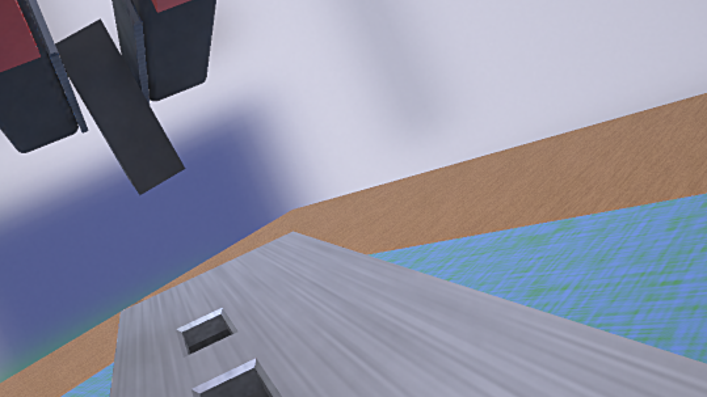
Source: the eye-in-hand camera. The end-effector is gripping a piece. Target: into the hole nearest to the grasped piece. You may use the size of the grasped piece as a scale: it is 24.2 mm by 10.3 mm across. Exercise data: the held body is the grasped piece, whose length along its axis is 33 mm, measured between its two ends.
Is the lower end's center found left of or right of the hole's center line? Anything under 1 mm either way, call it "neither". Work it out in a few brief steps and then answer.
Lower end at (154, 174), hole at (204, 330)
Gap along the axis ≈ 36.9 mm
Pushed straight in, it lands at (226, 331)
Its miss has a component of 19.0 px right
Scale that way ≈ 4.55 px/mm
Offset = 19.0 / 4.55 = 4.2 mm
=> Right
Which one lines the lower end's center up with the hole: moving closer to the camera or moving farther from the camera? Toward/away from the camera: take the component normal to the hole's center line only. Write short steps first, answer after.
Lower end at (154, 174), hole at (204, 330)
Gap along the axis ≈ 36.9 mm
Pushed straight in, it lands at (226, 331)
Its miss has a component of 10.2 px closer to the camera
Scale that way ≈ 1.14 px/mm
Offset = 10.2 / 1.14 = 8.9 mm
=> Farther
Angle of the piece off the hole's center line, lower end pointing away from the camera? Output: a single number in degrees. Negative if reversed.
+10
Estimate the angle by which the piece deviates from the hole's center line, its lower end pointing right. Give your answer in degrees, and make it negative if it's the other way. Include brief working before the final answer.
Lower end at (154, 174)
30 mm back along its center line: (81, 48)
If it were straight, that would be at (96, 44)
The difference has a component of 14.6 px left
At about 4.85 px/mm, that's 14.6 / 4.85 = 3.0 mm
Its top leans asin(3.0 / 30) = 6° that way, so its lower end points right
=> +6
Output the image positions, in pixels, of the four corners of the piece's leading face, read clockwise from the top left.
(128, 179), (167, 157), (185, 168), (139, 195)
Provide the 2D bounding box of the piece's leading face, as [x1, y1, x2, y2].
[128, 157, 185, 195]
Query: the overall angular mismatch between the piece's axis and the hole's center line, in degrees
11°
